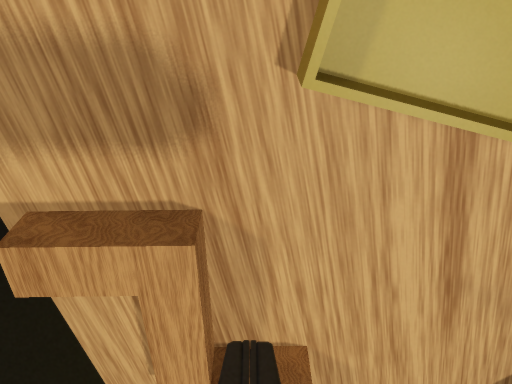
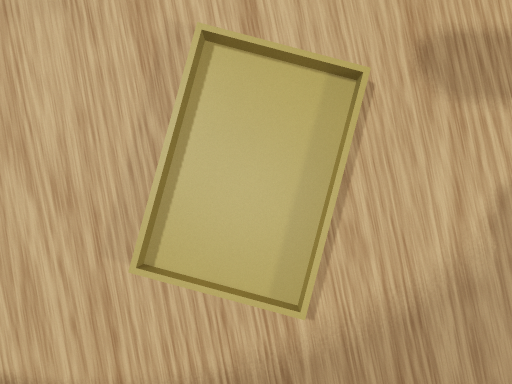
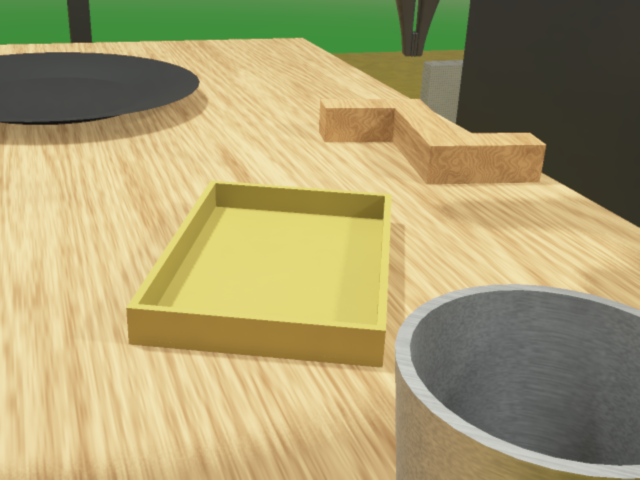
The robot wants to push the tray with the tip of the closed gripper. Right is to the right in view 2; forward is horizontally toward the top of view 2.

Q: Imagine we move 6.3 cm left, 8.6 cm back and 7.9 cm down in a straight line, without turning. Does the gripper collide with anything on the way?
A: No.
